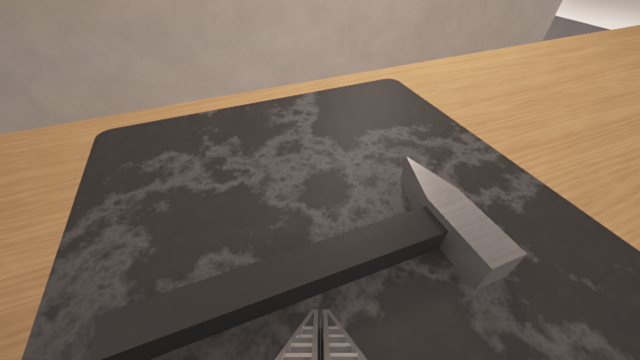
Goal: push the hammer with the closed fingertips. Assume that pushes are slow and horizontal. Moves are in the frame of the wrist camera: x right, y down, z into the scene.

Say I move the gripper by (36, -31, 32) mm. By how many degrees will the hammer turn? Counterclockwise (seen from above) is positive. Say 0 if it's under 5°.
-14

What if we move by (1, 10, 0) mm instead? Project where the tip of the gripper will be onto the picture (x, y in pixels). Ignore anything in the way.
(323, 349)
